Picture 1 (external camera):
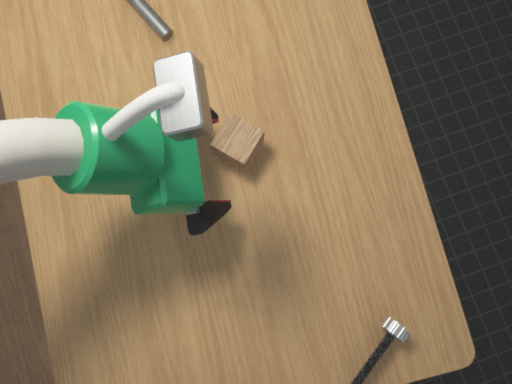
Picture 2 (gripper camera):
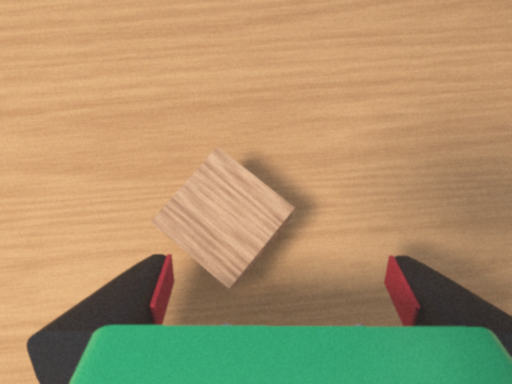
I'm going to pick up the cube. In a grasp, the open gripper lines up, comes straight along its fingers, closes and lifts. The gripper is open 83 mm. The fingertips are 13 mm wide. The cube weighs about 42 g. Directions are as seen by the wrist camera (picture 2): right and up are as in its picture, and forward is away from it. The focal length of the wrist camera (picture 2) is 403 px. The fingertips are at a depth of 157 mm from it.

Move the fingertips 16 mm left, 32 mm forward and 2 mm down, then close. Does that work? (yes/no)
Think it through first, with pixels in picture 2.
Open fingertips: (153, 258) and (329, 259)
Their height above the table: 9 mm
Way in: clear.
The fingers overlap it by 29 mm from their tips.
They meet a corner or a slope.
That's too steep for friction to hold.
Answer: no

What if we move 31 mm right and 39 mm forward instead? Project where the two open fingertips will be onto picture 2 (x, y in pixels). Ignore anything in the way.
(253, 252) and (423, 253)

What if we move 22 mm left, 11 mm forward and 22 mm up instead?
(125, 209) and (324, 210)

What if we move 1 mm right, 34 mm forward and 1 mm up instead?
(189, 252) and (364, 253)

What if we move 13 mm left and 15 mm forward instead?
(149, 261) and (343, 262)

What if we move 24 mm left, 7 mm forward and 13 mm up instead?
(119, 231) and (322, 232)
